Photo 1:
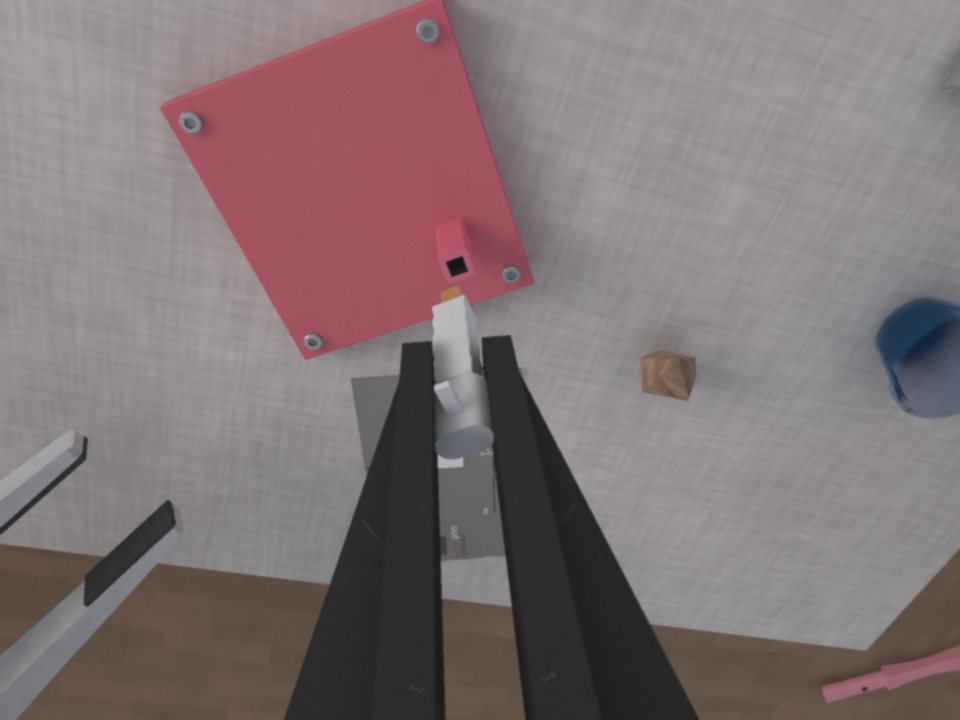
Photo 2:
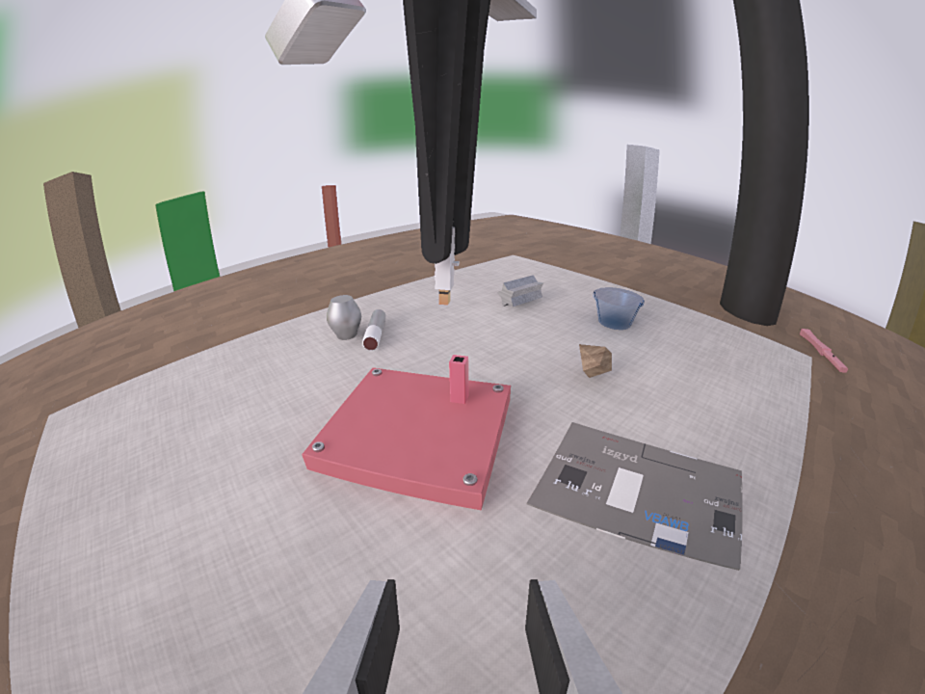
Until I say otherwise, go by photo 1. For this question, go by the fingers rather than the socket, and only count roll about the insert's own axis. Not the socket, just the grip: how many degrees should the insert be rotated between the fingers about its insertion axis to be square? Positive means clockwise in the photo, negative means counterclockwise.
19°
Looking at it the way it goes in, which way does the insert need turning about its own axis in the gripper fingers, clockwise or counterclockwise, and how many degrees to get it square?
19° clockwise
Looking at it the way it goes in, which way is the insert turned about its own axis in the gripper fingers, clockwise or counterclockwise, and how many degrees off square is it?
19° counterclockwise
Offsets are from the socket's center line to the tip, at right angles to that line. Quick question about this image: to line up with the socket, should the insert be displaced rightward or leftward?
It should be displaced rightward.
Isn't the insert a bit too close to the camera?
Yes
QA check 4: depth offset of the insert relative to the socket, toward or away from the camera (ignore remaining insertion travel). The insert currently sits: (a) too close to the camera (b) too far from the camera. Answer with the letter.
a
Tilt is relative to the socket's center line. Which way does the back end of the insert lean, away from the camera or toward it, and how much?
Away from the camera, 3 degrees.
